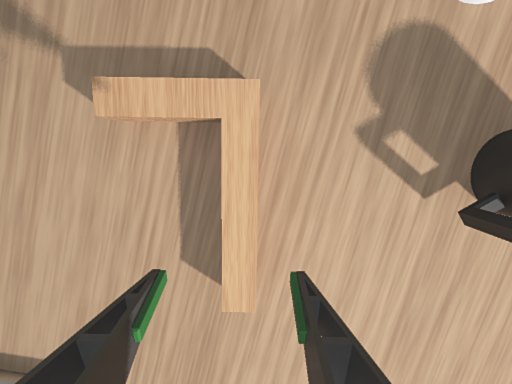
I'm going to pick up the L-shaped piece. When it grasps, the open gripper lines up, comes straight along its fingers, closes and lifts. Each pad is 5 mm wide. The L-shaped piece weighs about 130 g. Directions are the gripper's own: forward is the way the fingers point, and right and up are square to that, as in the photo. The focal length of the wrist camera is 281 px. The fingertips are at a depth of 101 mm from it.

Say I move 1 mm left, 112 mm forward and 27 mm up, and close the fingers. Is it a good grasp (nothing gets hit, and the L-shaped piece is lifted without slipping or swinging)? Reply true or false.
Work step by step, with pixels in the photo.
Open fingertips: (210, 133) and (274, 134)
Their height above the table: 28 mm
Way in: clear.
The fingers overlap it by 6 mm from their tips.
Width at the pads: 24 mm
Once gripped, the pads press on it head-on.
Weight: about 130 g
Center of mass: (216, 166)
The pads can hold that.
Answer: true

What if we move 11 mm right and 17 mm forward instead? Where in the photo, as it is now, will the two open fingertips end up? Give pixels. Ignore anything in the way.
(205, 247) and (311, 248)

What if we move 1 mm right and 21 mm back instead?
(148, 324) and (300, 326)

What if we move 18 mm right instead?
(217, 275) and (340, 276)

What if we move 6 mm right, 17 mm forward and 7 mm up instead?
(191, 232) and (301, 234)
